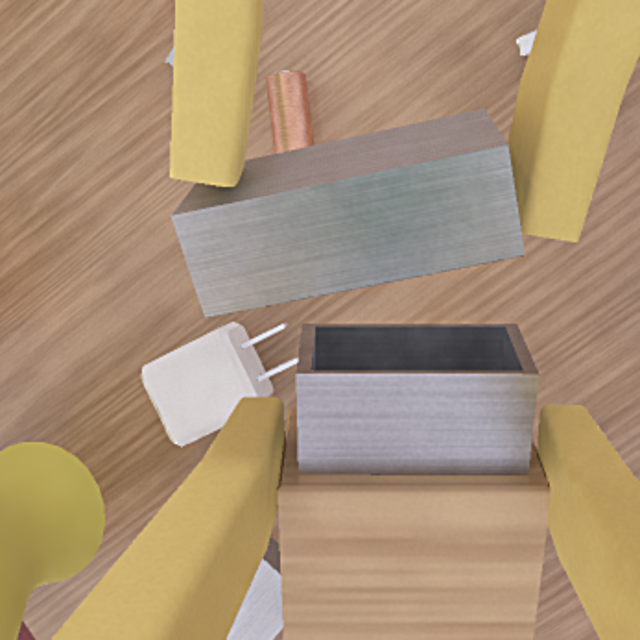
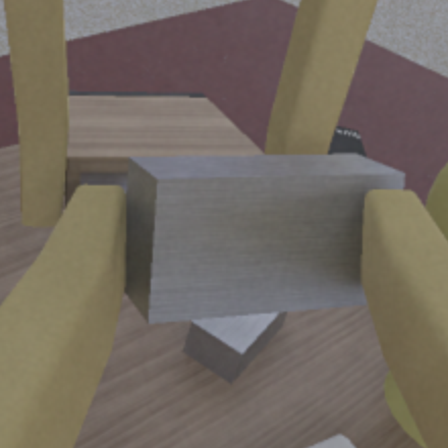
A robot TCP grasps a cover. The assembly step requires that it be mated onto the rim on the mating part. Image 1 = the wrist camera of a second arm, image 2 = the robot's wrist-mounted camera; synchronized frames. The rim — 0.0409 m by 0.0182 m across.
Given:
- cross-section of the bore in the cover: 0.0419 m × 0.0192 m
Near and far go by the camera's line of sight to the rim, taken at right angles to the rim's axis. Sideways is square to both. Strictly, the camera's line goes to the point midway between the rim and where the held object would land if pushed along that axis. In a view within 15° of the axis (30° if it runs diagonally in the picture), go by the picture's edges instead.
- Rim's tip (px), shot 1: (413, 347)
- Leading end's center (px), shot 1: (363, 256)
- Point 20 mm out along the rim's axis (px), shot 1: (417, 242)
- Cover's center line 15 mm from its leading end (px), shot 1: (341, 165)
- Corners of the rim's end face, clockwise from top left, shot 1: (302, 323), (517, 323), (539, 374), (295, 373)
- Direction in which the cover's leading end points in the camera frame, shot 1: [0.22, 0.91, 0.36]
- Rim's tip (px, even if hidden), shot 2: (177, 237)
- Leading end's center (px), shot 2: (243, 217)
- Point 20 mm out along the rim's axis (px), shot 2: (189, 271)
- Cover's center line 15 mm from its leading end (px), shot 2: (280, 242)
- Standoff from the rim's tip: 21.9 mm
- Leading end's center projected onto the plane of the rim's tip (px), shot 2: (223, 187)
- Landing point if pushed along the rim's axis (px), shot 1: (361, 379)

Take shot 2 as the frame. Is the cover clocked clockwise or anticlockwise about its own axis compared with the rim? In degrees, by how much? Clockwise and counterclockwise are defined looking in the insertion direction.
Clockwise, 2°

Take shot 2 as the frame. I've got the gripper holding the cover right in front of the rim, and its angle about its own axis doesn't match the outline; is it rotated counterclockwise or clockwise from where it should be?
It's rotated 2° clockwise from where it should be.

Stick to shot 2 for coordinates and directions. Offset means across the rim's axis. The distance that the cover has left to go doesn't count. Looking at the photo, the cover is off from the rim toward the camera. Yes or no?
Yes

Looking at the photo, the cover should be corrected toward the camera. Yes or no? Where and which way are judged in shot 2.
No

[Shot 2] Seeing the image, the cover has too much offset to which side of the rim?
The right

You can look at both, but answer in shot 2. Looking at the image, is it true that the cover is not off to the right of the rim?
No

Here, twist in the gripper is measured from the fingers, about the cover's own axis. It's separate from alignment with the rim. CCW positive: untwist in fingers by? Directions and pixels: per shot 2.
+4°

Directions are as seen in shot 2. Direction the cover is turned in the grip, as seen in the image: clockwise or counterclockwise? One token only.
clockwise

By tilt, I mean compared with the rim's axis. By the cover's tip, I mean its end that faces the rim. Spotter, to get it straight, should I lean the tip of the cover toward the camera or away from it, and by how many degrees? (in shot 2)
Away from the camera, 7°
